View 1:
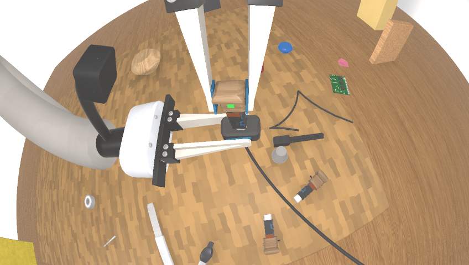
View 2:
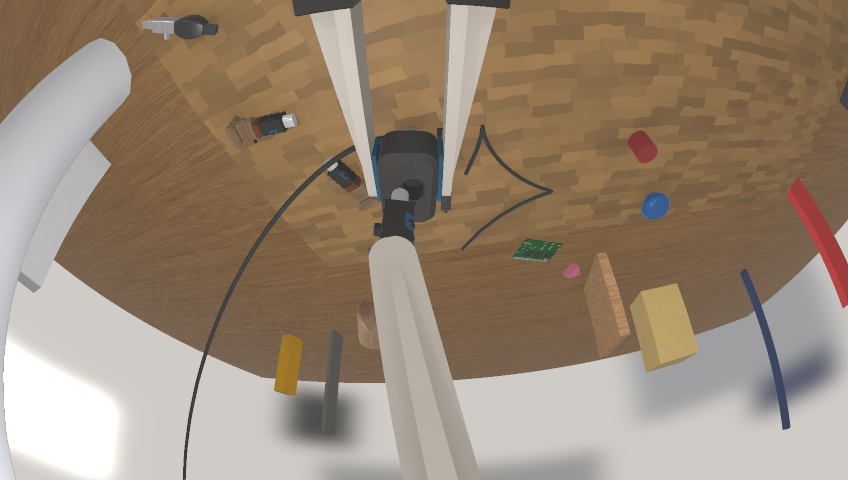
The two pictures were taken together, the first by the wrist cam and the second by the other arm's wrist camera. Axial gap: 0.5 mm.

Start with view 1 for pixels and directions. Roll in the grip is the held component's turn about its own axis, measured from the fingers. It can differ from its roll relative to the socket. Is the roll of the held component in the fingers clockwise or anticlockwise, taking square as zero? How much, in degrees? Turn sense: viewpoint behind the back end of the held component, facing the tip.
clockwise, 8 degrees

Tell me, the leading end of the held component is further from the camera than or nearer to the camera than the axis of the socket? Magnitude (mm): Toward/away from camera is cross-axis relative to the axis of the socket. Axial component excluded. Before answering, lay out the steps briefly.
View 1: tip at (241, 127), socket at (237, 122)
View 2: tip at (399, 197), socket at (413, 190)
Let g be the gap along the axis, d the offset away from view 1's camera, and s the offset to the right in view 1
s ≈ 2.5 mm
In view 1 it looks -4.7 mm out along the axis: 0.49 g + 0.87 d - 0.01 s = -4.7
In view 2 it looks 2.8 mm out along the axis: 0.72 g - 0.12 d + 0.68 s = 2.8
Solving: g = 0.6 mm, d = -5.7 mm
Answer: nearer, 5.7 mm

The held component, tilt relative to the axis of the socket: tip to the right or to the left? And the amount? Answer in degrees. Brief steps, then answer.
Tip at (241, 127)
50 mm back along its center line: (230, 95)
If it were straight, that would be at (235, 95)
The difference has a component of 5.5 px to the left
At about 1.4 px/mm, that's 5.5 / 1.4 = 3.9 mm
Its back end leans asin(3.9 / 50) = 4° that way, so its tip points to the right
Answer: right, 4 degrees

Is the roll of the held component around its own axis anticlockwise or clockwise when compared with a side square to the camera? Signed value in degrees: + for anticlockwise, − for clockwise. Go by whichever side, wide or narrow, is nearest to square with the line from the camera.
-23
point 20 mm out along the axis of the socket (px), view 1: (235, 111)
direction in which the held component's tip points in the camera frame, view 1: [0.18, 0.40, 0.90]
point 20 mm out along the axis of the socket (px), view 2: (411, 232)
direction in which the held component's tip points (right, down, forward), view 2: [0.00, -0.79, 0.61]
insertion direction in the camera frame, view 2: [0.00, -0.84, 0.54]
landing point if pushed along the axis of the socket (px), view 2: (399, 196)
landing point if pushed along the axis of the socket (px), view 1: (241, 127)
